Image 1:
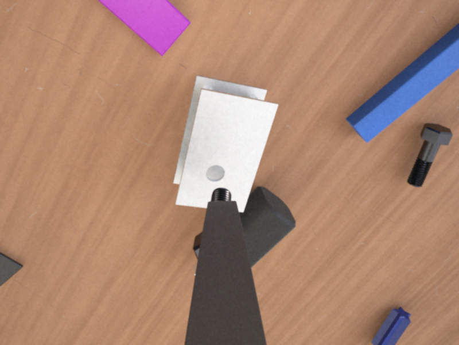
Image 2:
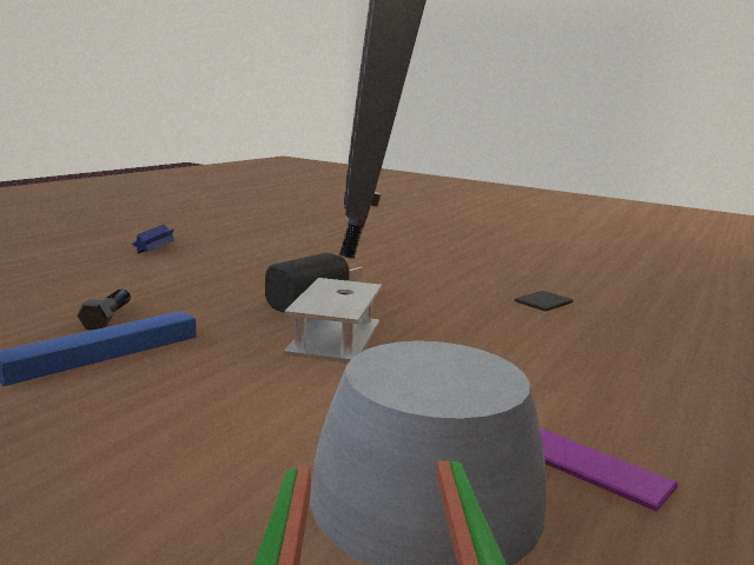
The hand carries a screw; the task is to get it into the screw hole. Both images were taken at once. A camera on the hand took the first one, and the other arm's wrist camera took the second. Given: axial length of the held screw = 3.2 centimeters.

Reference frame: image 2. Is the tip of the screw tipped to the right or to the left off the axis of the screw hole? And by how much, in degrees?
left, 14°
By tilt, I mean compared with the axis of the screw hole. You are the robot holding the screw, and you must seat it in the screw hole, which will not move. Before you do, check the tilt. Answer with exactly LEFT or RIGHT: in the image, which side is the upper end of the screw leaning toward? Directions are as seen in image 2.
RIGHT
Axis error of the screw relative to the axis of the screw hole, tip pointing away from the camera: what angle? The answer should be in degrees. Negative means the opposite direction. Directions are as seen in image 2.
-6
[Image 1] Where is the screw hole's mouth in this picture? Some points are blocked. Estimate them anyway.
(215, 173)
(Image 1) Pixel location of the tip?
(221, 194)
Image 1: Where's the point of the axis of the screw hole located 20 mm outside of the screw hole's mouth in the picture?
(222, 199)
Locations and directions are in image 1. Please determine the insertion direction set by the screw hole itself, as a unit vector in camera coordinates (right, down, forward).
[-0.17, -0.50, 0.85]
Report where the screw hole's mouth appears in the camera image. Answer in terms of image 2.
(345, 291)
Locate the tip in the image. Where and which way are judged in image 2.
(346, 256)
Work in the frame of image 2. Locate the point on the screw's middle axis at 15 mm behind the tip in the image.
(355, 225)
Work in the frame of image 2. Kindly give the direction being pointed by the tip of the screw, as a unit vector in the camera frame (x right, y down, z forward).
[-0.28, 0.94, 0.17]
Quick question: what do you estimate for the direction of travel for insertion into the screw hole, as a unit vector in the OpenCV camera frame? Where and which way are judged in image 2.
[-0.06, 0.96, 0.28]
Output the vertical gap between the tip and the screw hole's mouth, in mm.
16.9 mm
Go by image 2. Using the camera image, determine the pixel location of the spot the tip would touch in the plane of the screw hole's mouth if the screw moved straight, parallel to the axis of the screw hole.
(344, 292)
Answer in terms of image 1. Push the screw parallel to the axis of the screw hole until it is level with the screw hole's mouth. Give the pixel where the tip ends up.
(215, 173)
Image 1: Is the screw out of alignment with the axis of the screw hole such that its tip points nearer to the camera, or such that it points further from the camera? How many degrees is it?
nearer, 2°
